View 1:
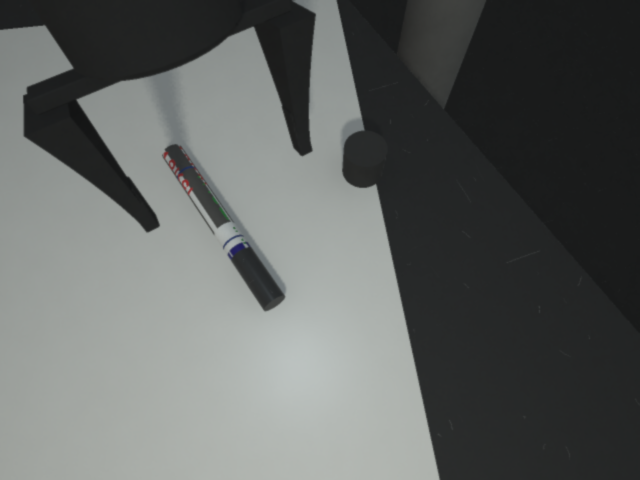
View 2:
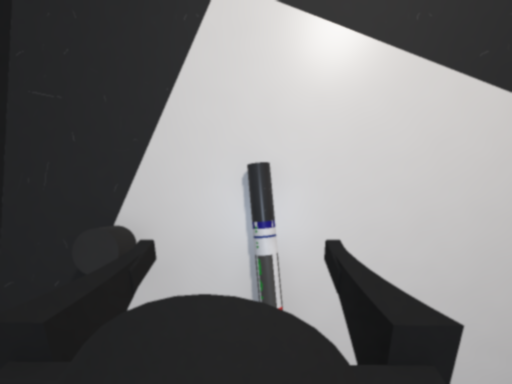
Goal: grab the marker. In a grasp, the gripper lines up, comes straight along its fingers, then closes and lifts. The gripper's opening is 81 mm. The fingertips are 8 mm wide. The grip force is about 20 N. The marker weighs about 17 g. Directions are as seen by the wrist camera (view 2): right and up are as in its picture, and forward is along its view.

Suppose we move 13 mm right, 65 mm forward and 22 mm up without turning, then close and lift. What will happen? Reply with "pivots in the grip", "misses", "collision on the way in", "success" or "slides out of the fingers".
success

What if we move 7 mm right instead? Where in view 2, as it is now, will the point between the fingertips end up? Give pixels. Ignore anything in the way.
(253, 249)

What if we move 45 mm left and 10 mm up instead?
(144, 227)
